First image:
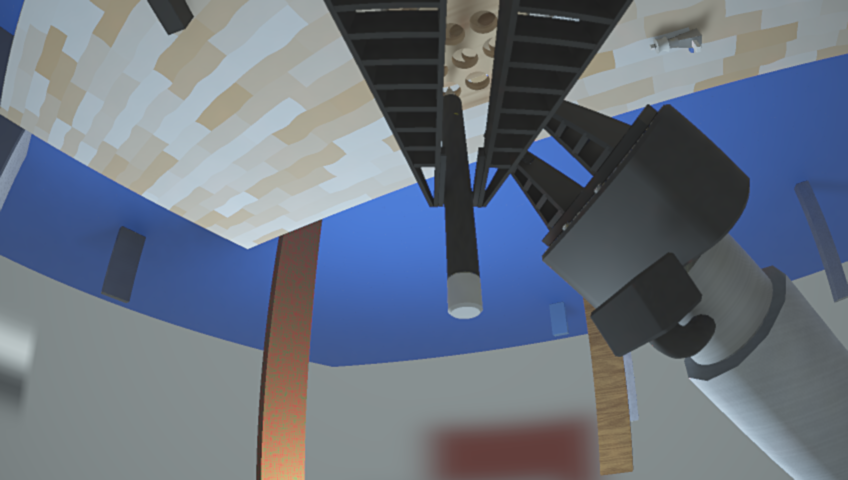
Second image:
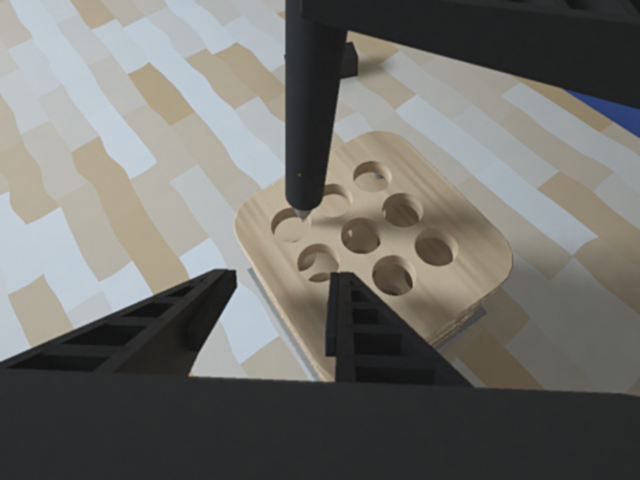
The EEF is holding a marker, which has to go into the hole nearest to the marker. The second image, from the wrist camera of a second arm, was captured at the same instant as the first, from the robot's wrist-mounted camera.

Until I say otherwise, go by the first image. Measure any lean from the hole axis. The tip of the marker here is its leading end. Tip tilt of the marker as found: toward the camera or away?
As found, the tip is tilted 8° away from the camera.
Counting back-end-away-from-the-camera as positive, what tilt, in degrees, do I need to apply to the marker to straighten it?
8 degrees
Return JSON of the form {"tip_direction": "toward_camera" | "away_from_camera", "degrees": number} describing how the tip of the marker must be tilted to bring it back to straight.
{"tip_direction": "toward_camera", "degrees": 8}
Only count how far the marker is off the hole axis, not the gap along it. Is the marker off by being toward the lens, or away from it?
Toward the lens, 4.0 mm.
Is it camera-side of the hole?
Yes.
